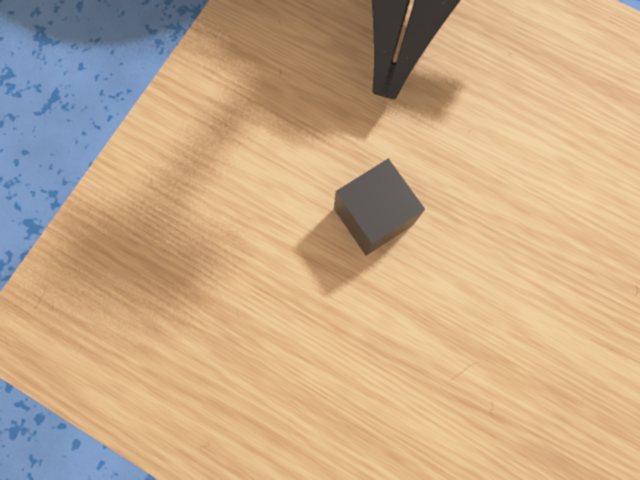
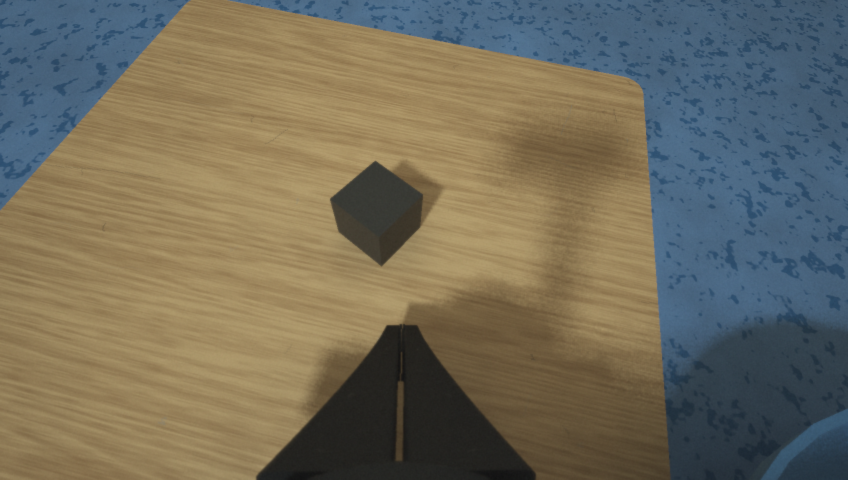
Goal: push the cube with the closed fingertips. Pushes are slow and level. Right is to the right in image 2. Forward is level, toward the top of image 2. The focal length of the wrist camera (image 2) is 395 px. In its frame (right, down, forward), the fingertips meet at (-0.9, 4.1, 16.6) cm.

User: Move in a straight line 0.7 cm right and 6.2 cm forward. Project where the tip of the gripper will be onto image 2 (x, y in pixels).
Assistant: (418, 214)

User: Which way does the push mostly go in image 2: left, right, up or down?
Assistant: up

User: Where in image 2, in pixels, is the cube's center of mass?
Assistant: (378, 214)

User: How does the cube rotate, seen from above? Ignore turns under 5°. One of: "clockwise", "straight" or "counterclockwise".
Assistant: counterclockwise
